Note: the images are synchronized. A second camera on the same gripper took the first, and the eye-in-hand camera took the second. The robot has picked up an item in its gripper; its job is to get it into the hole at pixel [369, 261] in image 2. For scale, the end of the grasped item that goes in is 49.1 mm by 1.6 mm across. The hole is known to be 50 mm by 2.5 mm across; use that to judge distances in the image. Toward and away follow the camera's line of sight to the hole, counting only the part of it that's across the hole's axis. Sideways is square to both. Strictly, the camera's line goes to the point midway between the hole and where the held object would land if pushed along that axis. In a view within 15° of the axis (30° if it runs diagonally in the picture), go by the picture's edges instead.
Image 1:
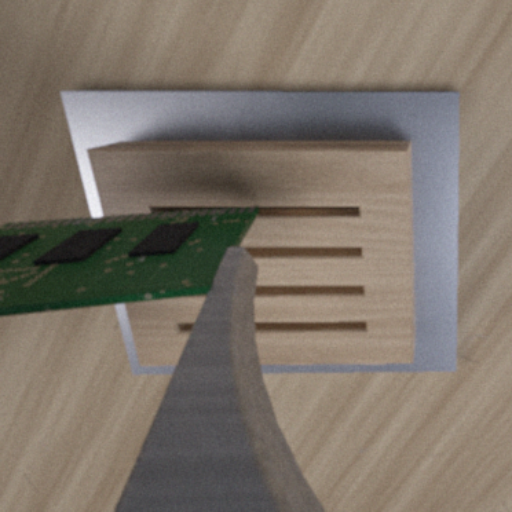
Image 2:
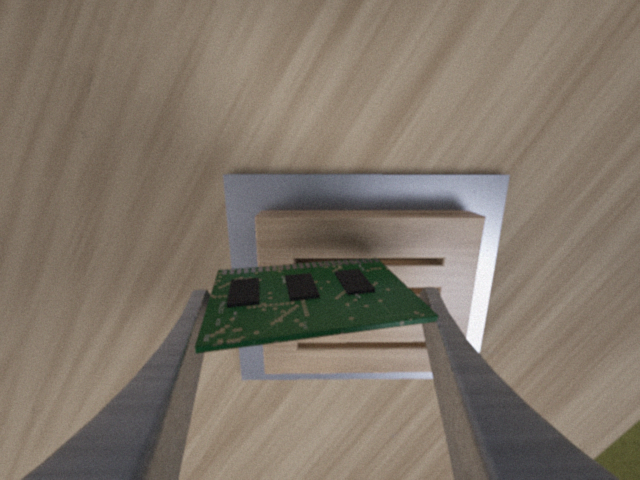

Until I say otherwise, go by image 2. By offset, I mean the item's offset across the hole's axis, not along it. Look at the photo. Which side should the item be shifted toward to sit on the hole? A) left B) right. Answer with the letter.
B
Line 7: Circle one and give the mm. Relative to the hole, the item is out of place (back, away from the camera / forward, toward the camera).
Forward, toward the camera, 5.0 mm
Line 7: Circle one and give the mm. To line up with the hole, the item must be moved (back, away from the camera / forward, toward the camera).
Back, away from the camera, 5.0 mm
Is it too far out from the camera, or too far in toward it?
Too far in toward the camera, 5.0 mm.
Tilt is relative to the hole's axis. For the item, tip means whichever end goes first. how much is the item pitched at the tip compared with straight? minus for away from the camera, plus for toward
+4°
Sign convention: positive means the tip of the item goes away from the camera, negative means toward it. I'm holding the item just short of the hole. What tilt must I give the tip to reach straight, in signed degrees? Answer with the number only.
4
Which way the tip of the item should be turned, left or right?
It should be turned to the right.
